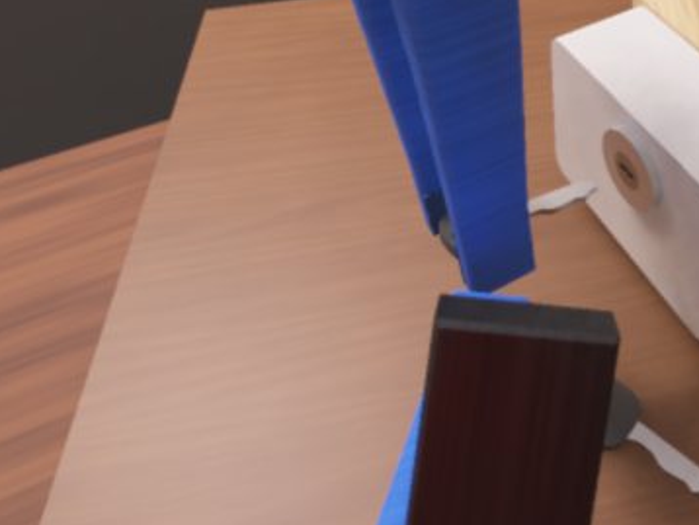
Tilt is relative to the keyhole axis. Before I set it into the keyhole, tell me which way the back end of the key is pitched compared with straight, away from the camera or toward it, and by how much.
Toward the camera by 11°
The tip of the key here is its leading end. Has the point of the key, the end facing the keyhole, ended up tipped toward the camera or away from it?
Away from it
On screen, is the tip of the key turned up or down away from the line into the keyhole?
down
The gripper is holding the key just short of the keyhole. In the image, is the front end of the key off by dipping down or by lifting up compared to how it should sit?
down
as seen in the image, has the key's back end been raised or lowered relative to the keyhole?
it's been raised.
